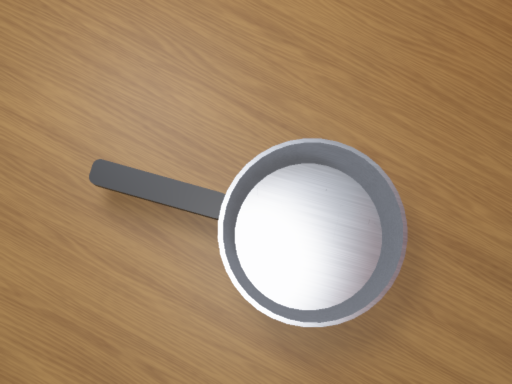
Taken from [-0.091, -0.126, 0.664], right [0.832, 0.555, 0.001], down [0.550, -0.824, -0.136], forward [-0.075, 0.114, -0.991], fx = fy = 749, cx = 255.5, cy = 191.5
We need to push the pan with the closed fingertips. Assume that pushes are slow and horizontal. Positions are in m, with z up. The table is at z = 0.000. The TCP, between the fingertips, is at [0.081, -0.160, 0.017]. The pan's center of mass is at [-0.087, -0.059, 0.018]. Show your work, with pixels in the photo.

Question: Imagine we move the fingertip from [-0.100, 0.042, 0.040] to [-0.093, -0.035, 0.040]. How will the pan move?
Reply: Center of mass: [301, 232]
Path: [355, 123] to [313, 202]
Looking along the push, its line passes 0.003 m right of the center of mass.
That leaves almost no lever to turn it.
Answer: It slides along with almost no turn.
